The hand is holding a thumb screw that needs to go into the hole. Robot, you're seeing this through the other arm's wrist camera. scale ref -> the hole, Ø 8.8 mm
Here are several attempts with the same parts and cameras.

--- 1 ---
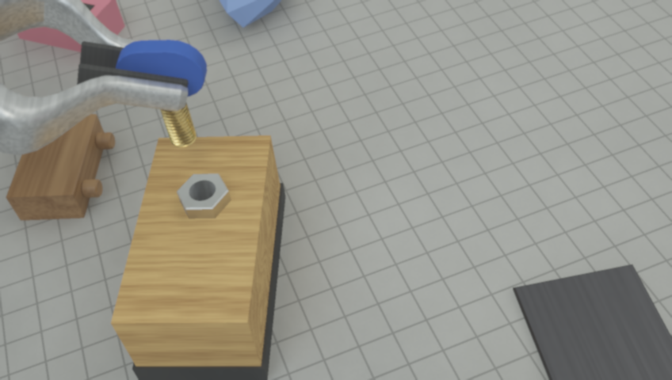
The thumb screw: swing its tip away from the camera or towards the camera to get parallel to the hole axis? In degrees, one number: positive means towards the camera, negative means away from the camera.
0
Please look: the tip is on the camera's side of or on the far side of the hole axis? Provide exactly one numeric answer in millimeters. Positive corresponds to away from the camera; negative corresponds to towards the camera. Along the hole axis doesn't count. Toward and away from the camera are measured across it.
+1
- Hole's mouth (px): (202, 190)

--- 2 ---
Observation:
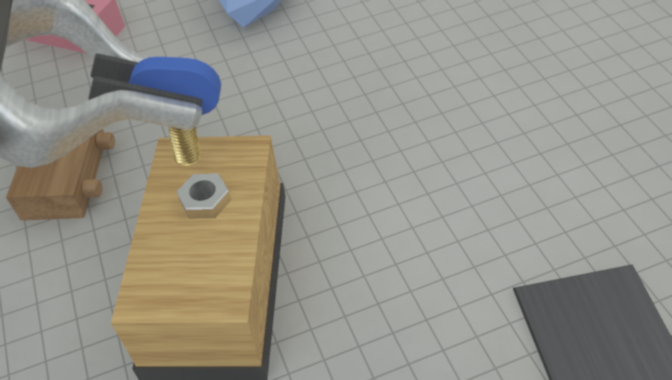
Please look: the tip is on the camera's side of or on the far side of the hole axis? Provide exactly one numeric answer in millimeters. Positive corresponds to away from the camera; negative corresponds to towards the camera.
-5
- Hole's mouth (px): (202, 190)

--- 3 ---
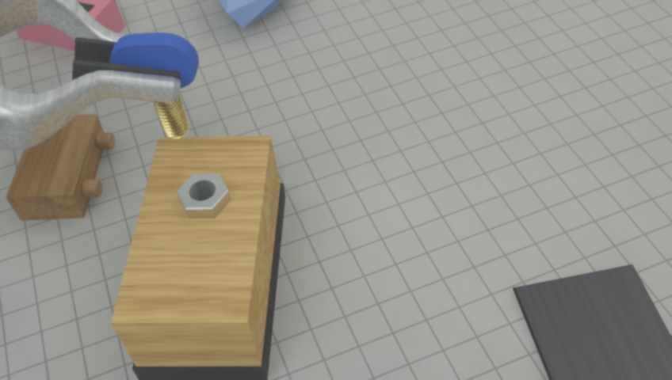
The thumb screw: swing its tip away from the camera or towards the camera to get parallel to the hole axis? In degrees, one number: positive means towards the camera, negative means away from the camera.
0
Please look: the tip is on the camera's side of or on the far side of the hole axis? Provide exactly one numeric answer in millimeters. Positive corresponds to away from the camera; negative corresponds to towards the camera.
+7
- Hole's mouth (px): (202, 190)

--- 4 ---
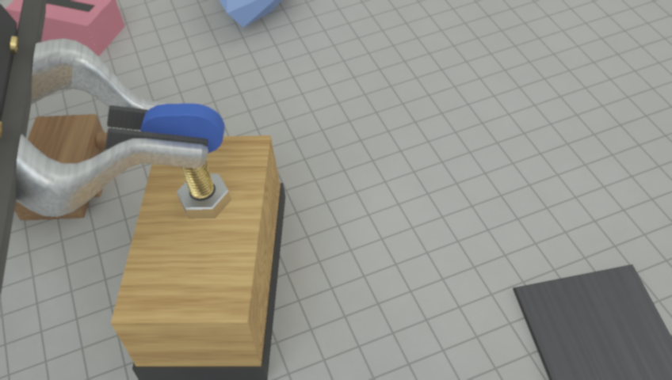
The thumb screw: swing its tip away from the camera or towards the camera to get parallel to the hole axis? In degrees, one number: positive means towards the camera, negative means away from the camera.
0
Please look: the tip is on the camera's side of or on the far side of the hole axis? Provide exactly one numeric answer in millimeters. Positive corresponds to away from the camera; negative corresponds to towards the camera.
0
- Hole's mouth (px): (202, 190)

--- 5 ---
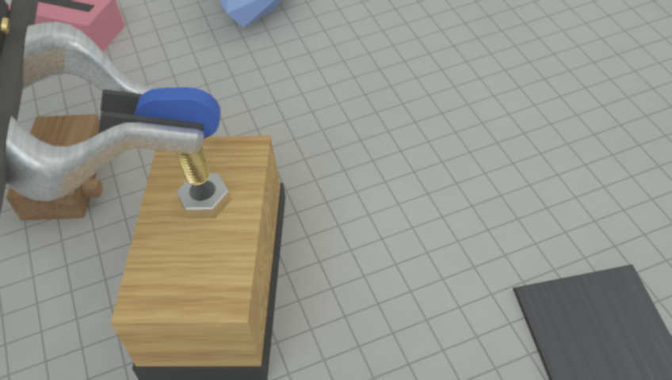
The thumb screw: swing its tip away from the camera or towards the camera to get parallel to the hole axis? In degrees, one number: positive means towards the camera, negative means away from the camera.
0
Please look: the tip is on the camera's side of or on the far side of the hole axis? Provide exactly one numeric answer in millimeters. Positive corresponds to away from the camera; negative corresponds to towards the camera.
0
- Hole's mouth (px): (202, 190)
